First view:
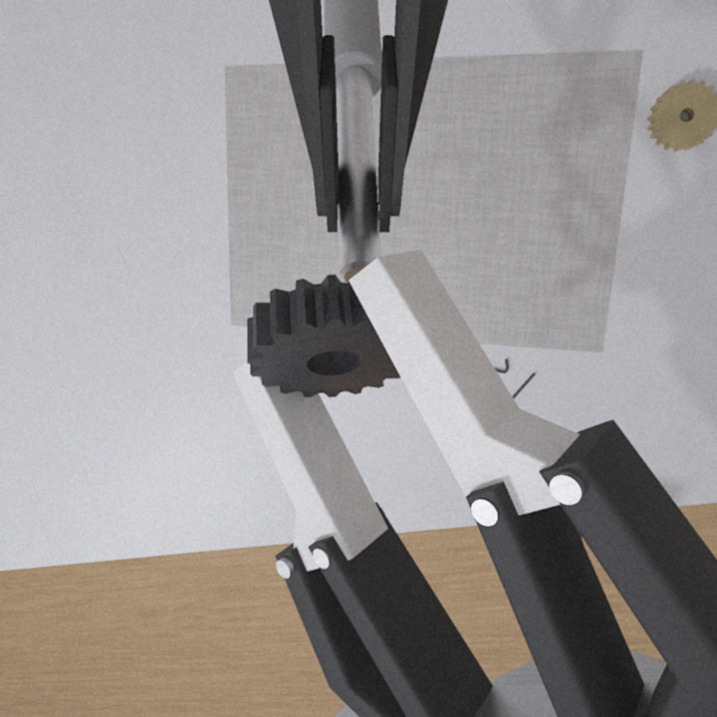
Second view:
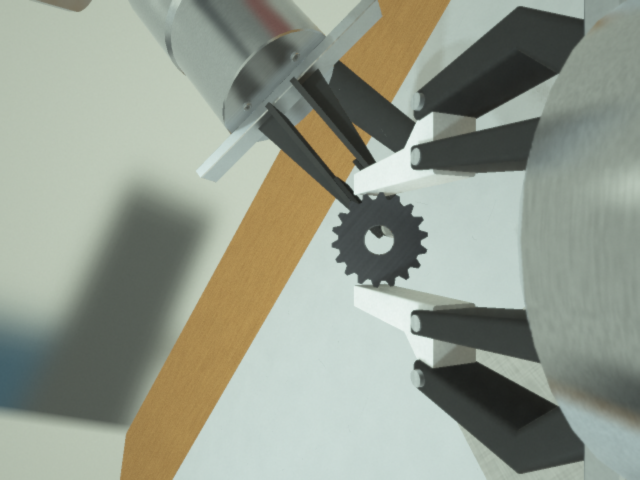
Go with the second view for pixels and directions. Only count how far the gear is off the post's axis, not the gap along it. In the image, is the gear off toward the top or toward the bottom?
Bottom
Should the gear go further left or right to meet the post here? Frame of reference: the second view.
right
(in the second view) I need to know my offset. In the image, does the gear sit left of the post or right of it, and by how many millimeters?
Left of it, 5 mm
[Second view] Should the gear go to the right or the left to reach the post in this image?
The right
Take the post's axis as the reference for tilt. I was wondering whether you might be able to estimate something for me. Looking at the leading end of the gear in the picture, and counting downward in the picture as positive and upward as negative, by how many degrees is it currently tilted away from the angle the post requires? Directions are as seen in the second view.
+4°
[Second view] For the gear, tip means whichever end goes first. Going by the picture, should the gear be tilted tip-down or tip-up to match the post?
tip-up
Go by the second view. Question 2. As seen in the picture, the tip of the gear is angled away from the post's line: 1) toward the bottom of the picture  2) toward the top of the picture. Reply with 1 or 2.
1
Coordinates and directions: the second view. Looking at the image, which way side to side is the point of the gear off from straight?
Left
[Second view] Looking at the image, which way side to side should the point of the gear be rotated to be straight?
Right
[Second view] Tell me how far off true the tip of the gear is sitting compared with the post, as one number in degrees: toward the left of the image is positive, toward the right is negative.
2°
